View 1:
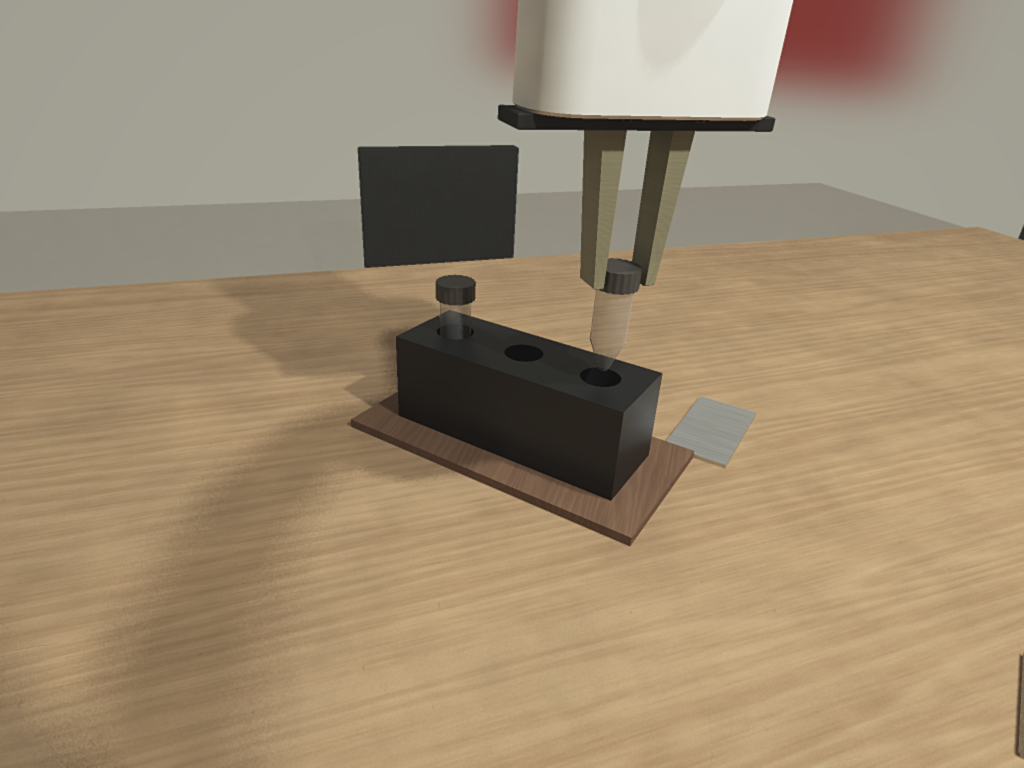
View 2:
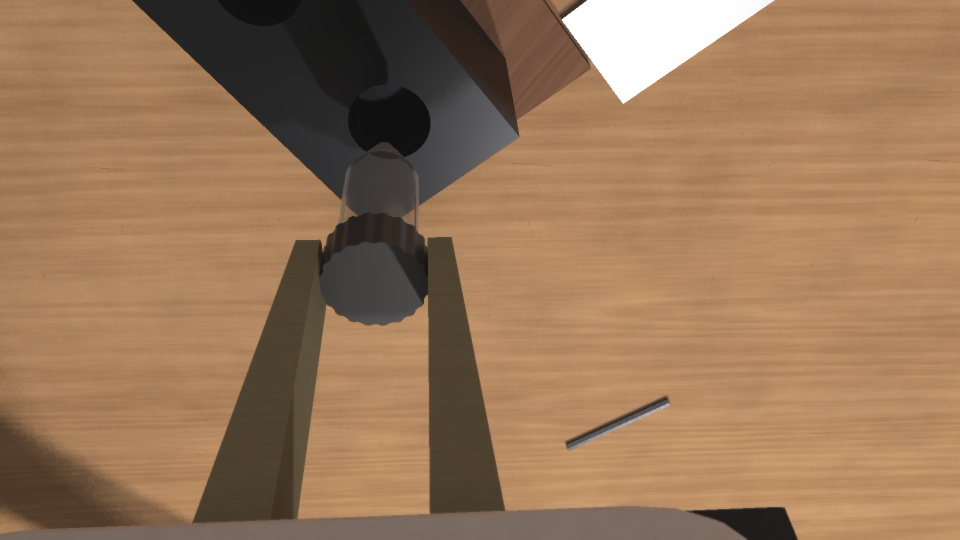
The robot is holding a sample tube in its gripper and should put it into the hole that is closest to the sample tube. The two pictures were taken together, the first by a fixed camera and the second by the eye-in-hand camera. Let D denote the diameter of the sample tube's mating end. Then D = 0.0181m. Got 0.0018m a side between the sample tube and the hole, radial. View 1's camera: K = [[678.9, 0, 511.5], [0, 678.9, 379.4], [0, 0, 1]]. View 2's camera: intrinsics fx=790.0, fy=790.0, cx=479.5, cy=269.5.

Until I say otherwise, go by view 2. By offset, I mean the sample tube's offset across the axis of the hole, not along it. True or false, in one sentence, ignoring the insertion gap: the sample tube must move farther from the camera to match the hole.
False, it must not move farther from the camera.
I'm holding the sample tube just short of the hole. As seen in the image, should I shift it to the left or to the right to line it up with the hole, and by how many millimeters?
To the right, 0.6 mm
